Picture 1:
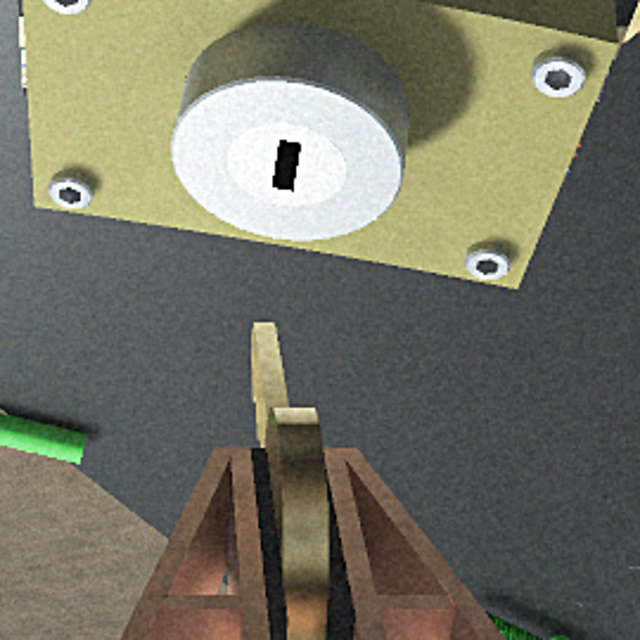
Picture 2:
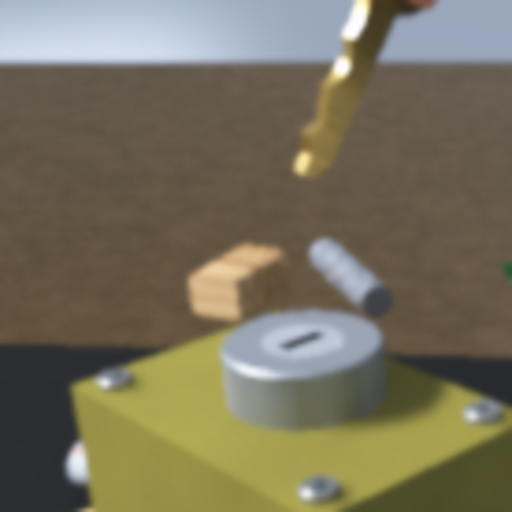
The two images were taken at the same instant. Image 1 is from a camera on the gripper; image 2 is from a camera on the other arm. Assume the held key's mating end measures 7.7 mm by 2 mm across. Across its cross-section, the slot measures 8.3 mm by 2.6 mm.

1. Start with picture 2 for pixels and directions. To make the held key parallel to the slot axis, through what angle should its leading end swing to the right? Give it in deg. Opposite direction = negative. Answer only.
28.7
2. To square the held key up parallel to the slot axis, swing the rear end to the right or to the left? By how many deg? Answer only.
left, 28.7°
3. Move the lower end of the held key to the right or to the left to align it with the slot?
left
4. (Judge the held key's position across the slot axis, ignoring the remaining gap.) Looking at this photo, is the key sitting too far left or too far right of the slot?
It's sitting too far right.
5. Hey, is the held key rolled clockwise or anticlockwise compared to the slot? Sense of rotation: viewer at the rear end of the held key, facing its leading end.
anticlockwise
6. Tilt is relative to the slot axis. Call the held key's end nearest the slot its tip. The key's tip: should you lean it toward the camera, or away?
away
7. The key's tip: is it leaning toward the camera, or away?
toward
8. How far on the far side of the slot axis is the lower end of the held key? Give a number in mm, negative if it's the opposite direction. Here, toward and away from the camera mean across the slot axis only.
1
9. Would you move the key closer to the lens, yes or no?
Yes
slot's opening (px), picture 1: (286,165)
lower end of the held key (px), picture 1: (261,346)
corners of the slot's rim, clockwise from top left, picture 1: (278,138), (302,142), (293,191), (271,187)
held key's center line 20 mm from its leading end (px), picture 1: (274,440)
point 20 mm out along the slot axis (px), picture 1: (263,300)
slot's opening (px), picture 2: (302,340)
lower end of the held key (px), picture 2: (303,174)
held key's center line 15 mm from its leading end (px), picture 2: (343,84)
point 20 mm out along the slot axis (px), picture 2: (292,224)
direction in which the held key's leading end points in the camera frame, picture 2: [-0.43, 0.89, 0.18]
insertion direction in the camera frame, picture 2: [0.03, 0.88, 0.47]
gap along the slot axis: 28 mm
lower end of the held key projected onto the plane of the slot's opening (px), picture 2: (315,337)
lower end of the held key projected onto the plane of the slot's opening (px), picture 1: (293,151)
